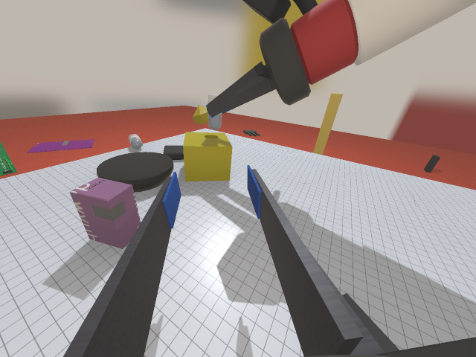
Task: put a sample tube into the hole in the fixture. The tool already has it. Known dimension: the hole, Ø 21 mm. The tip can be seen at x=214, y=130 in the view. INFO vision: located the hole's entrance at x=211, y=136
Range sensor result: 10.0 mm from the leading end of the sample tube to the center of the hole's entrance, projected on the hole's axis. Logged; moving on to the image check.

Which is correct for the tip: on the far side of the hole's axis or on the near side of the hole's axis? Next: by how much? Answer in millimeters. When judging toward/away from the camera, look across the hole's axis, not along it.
Unclear from this view: somewhere between 8 mm to the near side and 15 mm to the far side. I'd look again from closer, or from another side.

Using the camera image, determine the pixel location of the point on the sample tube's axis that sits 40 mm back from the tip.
x=215, y=101

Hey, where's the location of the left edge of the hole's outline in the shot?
x=204, y=136

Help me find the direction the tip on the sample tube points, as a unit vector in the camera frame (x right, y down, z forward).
[-0.07, 0.88, 0.47]

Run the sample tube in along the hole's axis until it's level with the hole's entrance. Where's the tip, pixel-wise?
x=214, y=136

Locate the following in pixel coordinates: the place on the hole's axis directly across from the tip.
x=211, y=130
